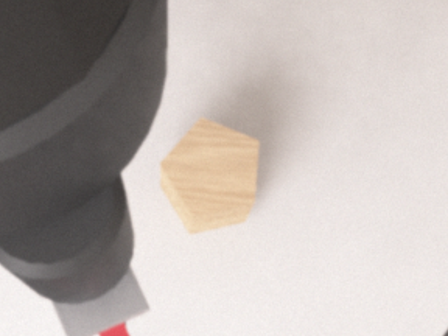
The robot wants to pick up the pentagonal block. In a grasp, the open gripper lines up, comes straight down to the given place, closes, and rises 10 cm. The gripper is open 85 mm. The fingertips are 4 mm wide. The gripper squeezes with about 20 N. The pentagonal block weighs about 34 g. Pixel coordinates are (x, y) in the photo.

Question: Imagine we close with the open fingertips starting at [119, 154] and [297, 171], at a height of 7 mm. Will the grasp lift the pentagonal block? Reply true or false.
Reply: true
